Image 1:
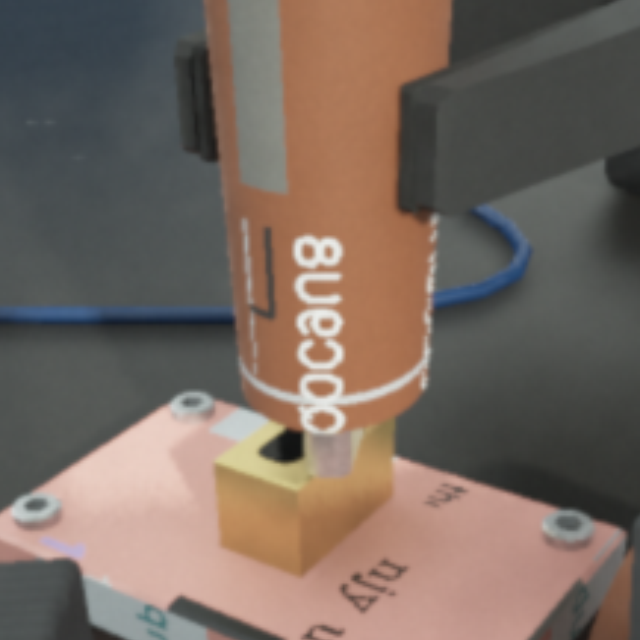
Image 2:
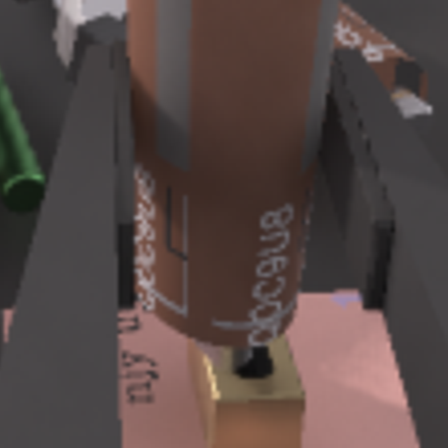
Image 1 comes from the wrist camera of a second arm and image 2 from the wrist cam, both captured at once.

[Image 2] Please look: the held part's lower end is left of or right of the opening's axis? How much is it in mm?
5.0 mm left
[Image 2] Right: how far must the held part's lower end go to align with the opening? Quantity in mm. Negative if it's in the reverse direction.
5.0
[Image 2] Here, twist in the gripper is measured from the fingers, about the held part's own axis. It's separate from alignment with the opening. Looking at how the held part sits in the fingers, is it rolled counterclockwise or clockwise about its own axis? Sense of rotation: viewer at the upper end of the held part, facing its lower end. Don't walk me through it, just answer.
Counterclockwise
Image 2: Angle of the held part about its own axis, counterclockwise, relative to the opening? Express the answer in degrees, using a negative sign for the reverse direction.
24
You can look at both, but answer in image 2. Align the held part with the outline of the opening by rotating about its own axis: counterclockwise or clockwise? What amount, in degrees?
24 degrees clockwise
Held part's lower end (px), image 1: x=336, y=446
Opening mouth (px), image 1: x=306, y=433
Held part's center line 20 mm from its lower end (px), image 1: x=333, y=287
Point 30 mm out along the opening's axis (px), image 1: x=298, y=187
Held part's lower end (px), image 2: x=208, y=335
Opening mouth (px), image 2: x=244, y=339
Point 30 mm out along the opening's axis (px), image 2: x=258, y=158
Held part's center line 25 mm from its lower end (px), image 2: x=217, y=186
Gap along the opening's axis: 0.1 mm
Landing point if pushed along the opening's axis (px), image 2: x=208, y=336
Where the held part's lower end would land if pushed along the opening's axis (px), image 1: x=336, y=447
